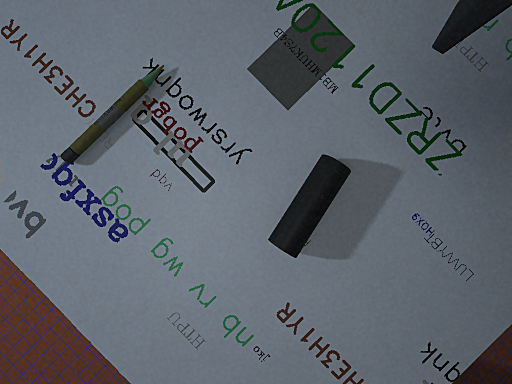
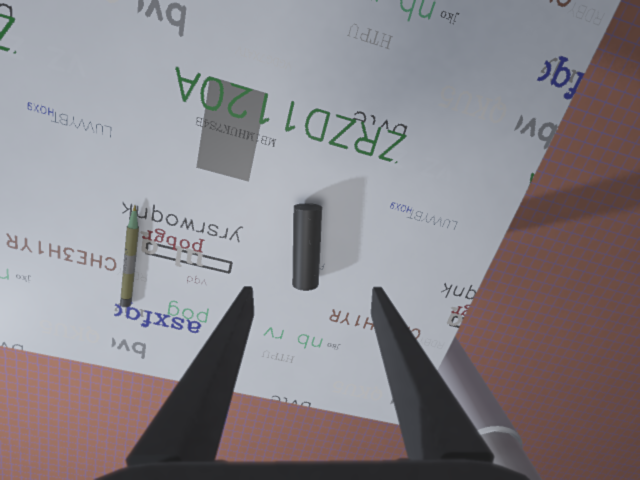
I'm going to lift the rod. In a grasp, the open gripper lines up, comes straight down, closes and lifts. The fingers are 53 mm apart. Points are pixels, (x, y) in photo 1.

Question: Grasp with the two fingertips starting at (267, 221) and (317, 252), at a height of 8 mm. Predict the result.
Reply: It's held firmly, and lifts cleanly.
